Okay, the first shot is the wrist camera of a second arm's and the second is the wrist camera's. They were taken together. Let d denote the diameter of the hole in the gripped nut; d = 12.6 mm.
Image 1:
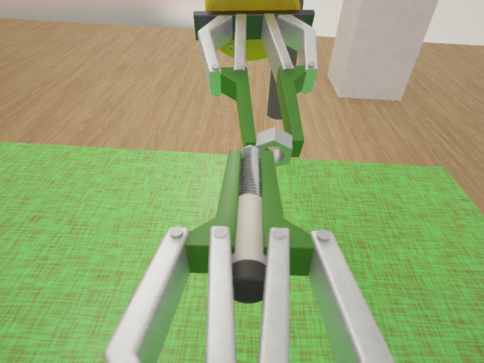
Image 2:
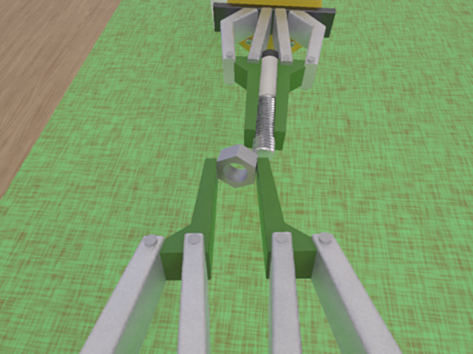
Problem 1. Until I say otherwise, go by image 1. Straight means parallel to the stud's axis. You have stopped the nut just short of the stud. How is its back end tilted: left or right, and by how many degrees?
Right, 6°
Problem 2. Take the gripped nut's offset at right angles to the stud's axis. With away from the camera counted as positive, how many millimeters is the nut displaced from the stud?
2.7 mm
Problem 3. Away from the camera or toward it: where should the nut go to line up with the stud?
Toward it
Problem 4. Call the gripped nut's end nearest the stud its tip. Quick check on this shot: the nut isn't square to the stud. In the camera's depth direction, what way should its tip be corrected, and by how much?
Toward the camera, 13°
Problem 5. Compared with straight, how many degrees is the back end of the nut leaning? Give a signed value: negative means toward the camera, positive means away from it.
-13°
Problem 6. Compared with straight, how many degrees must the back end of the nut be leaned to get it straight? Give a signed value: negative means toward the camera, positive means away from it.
+13°
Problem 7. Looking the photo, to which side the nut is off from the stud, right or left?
Right
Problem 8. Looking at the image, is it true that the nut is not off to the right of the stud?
No
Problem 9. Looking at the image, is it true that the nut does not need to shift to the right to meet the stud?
Yes
